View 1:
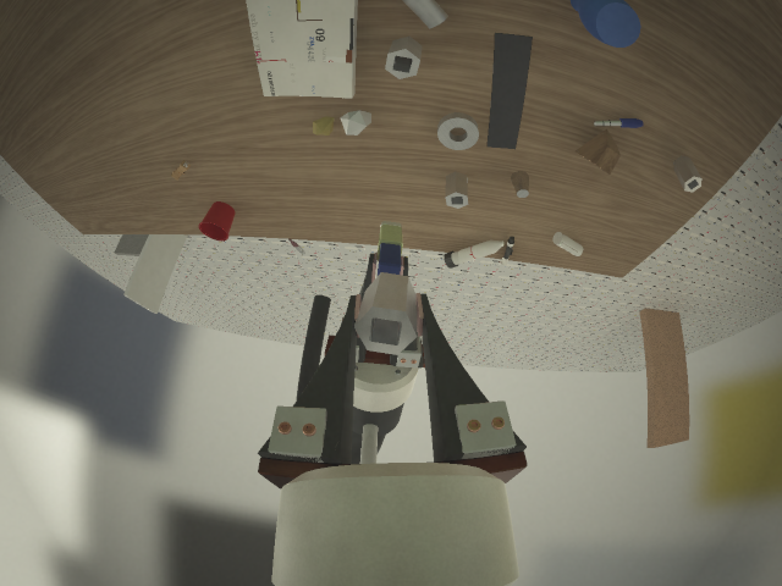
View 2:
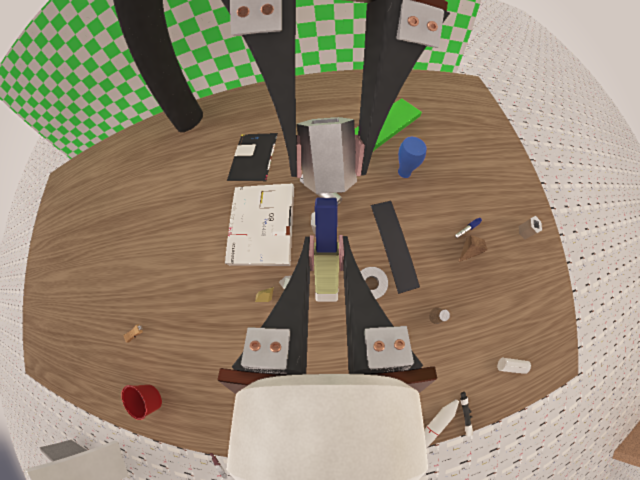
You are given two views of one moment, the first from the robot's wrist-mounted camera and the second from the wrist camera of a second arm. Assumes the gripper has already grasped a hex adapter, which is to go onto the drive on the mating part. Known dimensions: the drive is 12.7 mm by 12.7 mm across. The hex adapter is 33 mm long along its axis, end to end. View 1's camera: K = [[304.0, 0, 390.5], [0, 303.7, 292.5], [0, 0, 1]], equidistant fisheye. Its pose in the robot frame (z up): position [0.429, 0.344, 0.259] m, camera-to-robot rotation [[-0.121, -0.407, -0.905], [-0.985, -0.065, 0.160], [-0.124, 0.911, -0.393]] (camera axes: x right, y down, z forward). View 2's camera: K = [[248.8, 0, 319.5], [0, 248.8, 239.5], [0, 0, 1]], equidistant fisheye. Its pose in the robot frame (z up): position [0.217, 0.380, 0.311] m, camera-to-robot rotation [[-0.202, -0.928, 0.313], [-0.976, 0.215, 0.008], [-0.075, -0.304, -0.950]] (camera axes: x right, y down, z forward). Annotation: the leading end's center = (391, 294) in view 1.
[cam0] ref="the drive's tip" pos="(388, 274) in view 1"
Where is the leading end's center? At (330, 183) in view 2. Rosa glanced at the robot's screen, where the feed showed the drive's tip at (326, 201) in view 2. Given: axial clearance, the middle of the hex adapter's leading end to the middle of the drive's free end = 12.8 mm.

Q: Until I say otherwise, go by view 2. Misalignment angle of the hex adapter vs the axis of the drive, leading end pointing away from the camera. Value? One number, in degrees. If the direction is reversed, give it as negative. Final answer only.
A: 0

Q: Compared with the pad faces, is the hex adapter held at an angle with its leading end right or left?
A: Right

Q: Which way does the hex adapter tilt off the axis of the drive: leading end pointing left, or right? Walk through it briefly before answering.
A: Leading end at (330, 183)
30 mm back along its center line: (325, 127)
If it were straight, that would be at (330, 127)
The difference has a component of 4.3 px left
At about 2.07 px/mm, that's 4.3 / 2.07 = 2.1 mm
Its back end leans asin(2.1 / 30) = 4° that way, so its leading end points right
Answer: Right

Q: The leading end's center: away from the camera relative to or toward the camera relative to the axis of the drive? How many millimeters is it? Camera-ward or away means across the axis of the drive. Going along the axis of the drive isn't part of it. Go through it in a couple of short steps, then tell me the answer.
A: View 2: leading end at (330, 183), drive at (326, 201)
View 1: leading end at (391, 294), drive at (388, 274)
Let g be the gap along the axis, d the offset away from view 2's camera, and s the offset to the right in view 2
s ≈ 2.4 mm
In view 2 it looks 9.2 mm out along the axis: 0.9 g + 0.44 d = 9.2
In view 1 it looks 10.4 mm out along the axis: 0.44 g - 0.89 d + 0.07 s = 10.4
Solving: g = 12.8 mm, d = -5.2 mm
Answer: Toward, 5.2 mm
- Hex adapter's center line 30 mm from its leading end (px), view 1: (386, 327)
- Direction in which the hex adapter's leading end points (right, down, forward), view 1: [0.08, -0.49, 0.87]
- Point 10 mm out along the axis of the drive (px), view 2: (325, 185)
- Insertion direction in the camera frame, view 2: [0.02, 0.82, 0.57]
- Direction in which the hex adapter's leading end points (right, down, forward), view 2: [0.09, 0.82, 0.57]
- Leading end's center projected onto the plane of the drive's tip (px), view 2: (330, 205)
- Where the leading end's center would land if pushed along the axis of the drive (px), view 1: (391, 283)
